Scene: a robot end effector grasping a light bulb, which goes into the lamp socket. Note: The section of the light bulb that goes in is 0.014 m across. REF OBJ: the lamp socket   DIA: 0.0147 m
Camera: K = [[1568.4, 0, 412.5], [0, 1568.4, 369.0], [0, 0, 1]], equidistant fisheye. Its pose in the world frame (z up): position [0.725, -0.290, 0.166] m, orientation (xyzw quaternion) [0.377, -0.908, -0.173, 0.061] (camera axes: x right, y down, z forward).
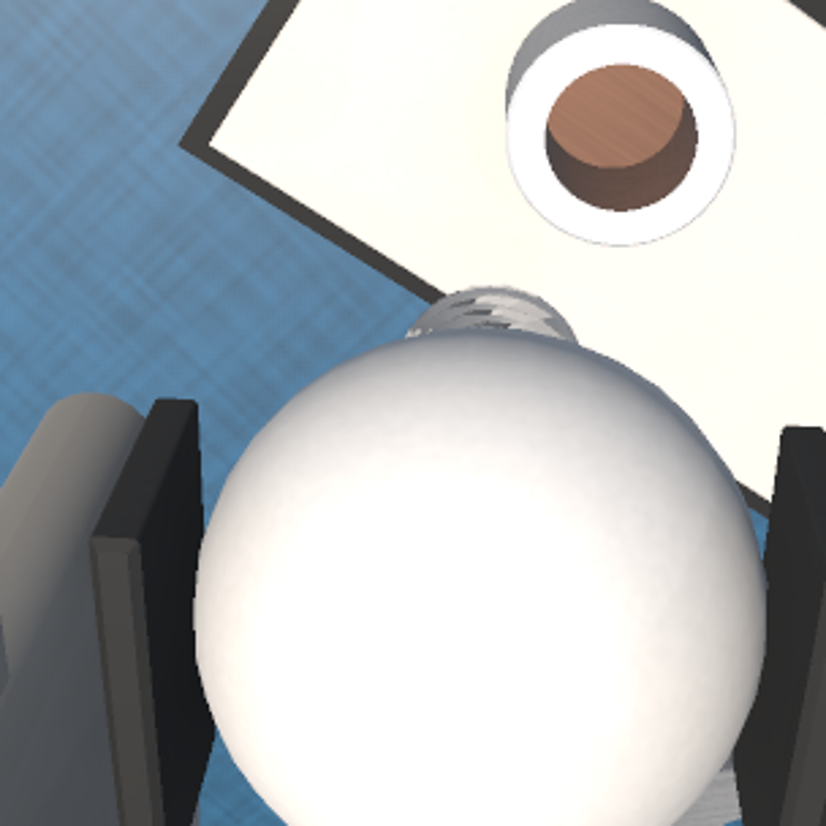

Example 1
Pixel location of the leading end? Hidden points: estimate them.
(491, 367)

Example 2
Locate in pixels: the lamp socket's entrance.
(621, 138)

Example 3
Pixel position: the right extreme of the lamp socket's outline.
(697, 133)

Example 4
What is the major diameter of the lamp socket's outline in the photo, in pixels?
153 px

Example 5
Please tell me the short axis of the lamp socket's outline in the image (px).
146 px

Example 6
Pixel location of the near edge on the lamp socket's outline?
(616, 64)

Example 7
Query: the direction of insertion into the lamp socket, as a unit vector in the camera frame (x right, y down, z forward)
[0.06, -0.42, 0.90]

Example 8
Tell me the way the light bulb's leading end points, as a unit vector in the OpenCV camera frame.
[0.06, -0.42, 0.90]

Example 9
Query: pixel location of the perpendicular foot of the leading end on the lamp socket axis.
(653, 292)

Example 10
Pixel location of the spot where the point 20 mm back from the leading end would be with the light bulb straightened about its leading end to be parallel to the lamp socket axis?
(485, 502)

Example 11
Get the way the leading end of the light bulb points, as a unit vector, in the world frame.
[0.02, -0.08, -1.00]

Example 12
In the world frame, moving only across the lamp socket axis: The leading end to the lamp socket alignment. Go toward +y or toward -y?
-y

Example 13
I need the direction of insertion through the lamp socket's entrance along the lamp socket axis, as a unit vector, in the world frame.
[0.02, -0.08, -1.00]

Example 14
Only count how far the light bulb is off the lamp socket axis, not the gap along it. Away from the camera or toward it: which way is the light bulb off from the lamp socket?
away

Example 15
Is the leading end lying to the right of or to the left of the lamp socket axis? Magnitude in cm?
Left, 1.22 cm

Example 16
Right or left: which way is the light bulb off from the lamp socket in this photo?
It's off to the left.

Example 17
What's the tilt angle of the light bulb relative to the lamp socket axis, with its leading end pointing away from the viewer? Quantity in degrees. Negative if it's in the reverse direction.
0.0

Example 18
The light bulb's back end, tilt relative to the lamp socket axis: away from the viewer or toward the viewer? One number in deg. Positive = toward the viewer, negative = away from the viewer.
0.0
